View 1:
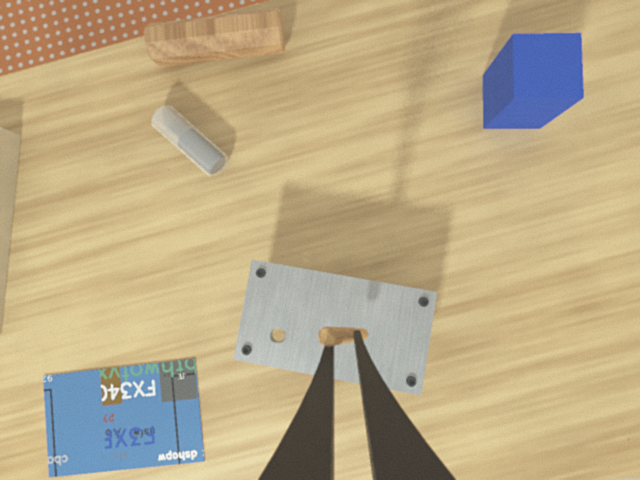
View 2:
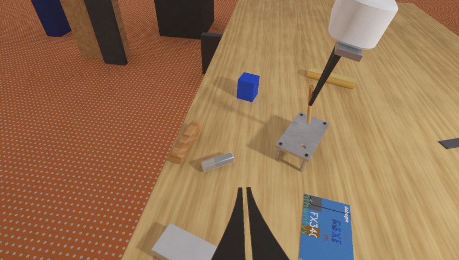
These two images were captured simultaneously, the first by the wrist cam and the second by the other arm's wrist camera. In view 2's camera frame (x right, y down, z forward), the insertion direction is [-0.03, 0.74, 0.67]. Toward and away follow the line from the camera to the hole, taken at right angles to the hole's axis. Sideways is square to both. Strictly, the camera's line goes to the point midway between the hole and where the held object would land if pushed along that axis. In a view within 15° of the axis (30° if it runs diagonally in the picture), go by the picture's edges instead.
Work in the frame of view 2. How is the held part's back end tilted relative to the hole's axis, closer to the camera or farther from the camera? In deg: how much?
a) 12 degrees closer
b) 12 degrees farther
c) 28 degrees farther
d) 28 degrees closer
a

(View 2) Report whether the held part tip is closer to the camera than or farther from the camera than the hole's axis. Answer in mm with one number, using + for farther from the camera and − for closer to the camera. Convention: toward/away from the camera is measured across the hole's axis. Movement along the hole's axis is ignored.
39

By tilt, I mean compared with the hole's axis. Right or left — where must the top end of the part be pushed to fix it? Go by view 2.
It must be pushed to the right.

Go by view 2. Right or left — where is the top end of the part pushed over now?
It is pushed over to the left.
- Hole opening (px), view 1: [277, 335]
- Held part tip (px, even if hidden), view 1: [362, 334]
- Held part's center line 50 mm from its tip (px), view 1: [339, 335]
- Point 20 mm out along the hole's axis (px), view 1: [270, 343]
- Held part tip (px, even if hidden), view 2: [308, 122]
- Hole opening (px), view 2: [303, 146]
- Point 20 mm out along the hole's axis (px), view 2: [306, 135]
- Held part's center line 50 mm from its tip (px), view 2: [310, 96]
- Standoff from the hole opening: 11 mm
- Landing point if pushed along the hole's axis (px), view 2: [306, 128]
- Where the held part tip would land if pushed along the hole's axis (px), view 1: [361, 330]
